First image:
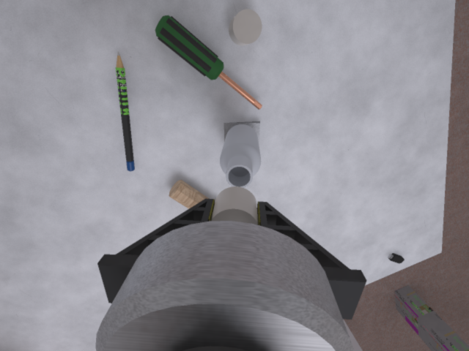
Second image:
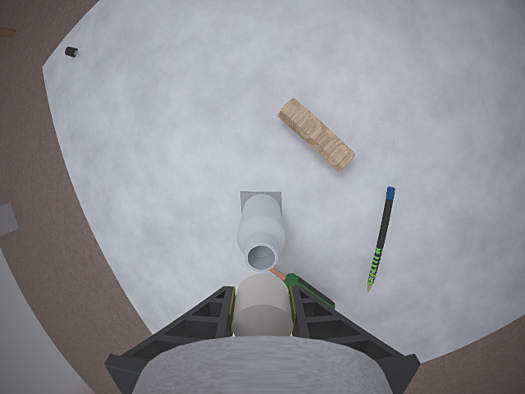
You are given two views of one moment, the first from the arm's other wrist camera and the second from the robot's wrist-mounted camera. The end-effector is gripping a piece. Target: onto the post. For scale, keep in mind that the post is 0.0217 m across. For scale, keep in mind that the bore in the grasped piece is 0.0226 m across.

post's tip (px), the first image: (239, 176)
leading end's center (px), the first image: (236, 204)
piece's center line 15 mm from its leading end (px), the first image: (234, 218)
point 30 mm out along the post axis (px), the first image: (237, 196)
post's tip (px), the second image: (261, 258)
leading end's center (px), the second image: (262, 294)
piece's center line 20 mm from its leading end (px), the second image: (262, 320)
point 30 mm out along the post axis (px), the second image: (260, 283)
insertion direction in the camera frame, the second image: [0.00, -0.25, 0.97]
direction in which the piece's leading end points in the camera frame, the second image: [0.00, -0.25, 0.97]
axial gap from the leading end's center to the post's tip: 40.6 mm
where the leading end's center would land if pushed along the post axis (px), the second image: (262, 258)
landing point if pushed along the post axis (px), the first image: (238, 176)
